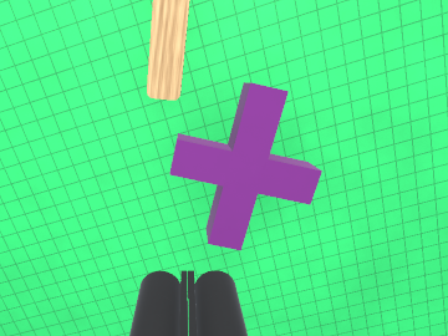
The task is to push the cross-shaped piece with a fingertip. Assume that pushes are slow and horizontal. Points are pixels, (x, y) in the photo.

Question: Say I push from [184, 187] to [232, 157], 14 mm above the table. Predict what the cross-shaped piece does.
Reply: It slides, and turns clockwise by about 20° (seen from above).
